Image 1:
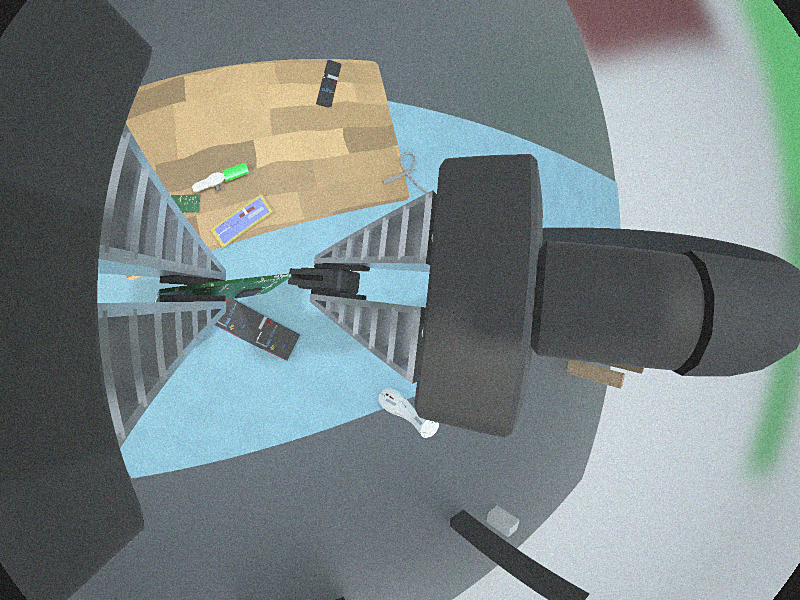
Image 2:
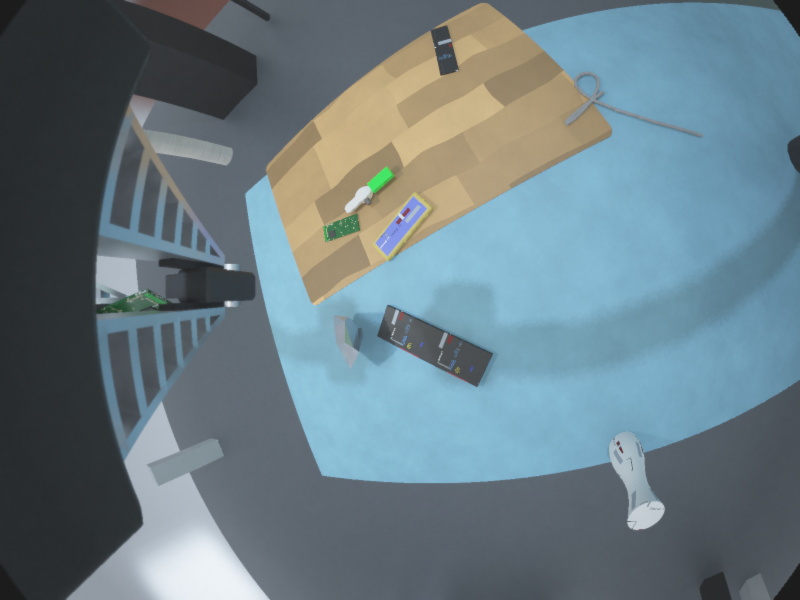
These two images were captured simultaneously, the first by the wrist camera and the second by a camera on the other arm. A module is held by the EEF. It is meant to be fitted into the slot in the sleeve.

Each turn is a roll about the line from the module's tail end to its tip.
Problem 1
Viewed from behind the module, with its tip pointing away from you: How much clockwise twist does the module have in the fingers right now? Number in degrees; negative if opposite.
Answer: -17
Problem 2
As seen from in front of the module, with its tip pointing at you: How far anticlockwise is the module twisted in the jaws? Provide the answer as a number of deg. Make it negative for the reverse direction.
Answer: -17
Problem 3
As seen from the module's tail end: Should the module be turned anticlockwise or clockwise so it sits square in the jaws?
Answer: Clockwise
